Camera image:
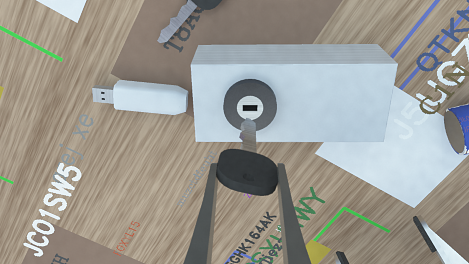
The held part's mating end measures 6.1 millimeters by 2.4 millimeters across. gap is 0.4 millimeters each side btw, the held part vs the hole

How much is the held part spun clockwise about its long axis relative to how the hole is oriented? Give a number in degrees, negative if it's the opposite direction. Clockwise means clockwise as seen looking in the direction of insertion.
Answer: 15
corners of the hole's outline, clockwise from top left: [242, 104], [257, 104], [257, 111], [242, 111]
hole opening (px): [250, 108]
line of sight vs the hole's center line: 24°
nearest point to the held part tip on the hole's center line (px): [250, 127]
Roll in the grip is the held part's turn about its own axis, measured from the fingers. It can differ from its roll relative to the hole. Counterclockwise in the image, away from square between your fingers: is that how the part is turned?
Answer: No
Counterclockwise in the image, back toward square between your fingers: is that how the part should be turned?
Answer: Yes
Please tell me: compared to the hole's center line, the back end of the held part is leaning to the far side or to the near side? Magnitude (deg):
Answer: 0°
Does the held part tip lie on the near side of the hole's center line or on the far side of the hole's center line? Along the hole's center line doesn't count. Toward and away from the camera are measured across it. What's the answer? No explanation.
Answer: near side
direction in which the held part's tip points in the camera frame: [0.03, -0.46, 0.89]
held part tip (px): [247, 120]
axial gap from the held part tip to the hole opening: 19.8 mm
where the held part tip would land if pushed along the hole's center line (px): [247, 101]
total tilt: 0°
